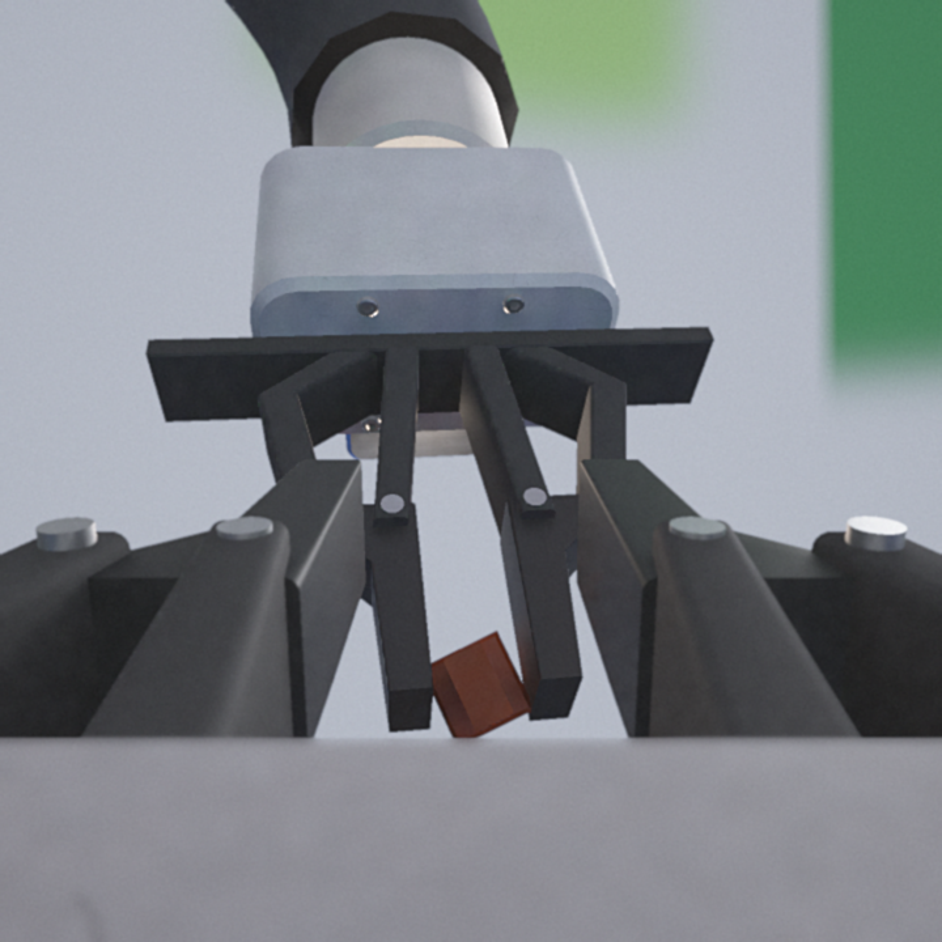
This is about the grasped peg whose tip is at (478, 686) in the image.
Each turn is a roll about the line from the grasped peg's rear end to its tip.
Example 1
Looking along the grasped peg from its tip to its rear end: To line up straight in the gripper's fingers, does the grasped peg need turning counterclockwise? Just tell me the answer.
no
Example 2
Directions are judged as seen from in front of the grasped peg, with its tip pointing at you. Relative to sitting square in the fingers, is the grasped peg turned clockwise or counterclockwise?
counterclockwise
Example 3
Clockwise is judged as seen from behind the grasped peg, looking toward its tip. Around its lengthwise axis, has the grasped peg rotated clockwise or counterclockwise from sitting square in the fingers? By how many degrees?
21° clockwise
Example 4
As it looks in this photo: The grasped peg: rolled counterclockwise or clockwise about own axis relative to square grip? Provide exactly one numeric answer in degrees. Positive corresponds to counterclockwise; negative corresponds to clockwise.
21
